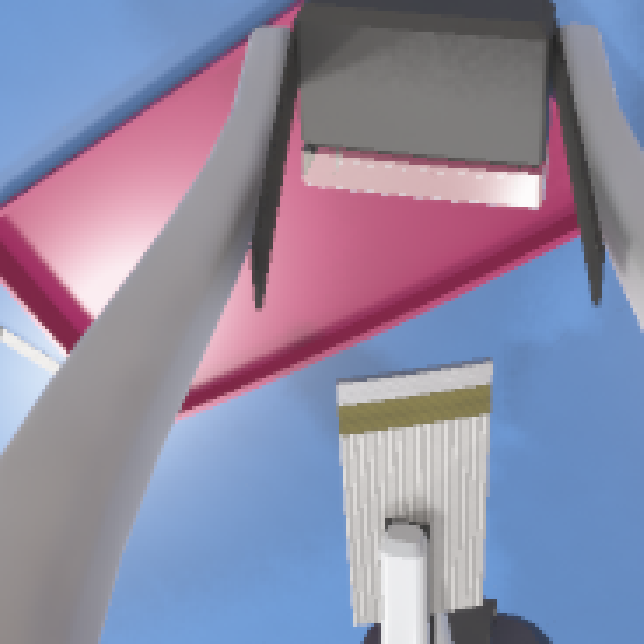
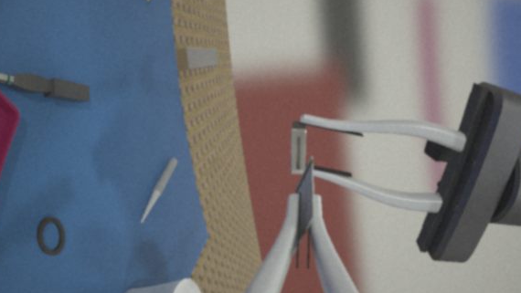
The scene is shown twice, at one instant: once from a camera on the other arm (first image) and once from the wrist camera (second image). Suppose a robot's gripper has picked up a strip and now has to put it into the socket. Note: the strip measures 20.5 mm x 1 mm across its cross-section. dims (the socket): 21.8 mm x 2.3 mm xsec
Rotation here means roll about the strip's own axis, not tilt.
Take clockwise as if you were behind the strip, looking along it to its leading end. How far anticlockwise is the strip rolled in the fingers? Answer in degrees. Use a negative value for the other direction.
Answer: -22.5
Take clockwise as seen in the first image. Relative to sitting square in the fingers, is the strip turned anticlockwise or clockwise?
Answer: Anticlockwise
